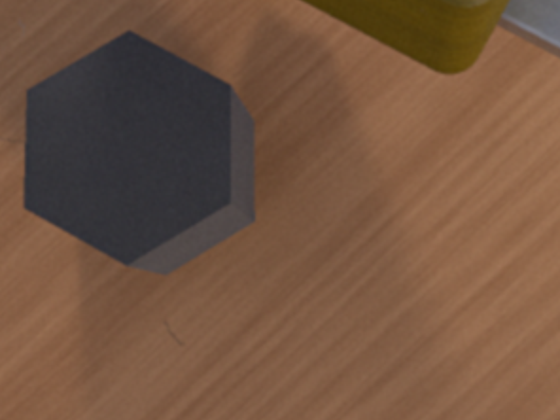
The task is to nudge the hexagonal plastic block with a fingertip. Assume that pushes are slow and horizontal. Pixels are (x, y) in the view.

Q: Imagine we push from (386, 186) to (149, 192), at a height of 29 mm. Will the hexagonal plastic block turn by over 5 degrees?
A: Yes.
